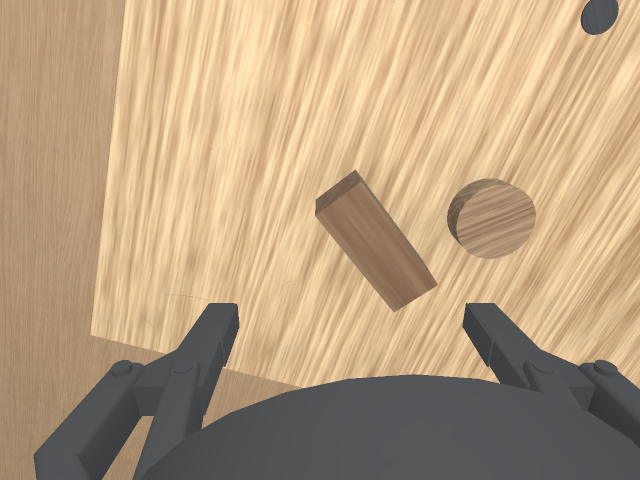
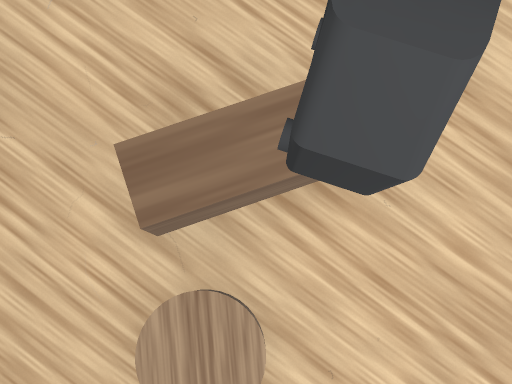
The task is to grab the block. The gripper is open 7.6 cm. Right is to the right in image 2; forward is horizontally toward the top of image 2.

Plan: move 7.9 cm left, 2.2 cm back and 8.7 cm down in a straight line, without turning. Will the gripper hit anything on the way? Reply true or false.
false
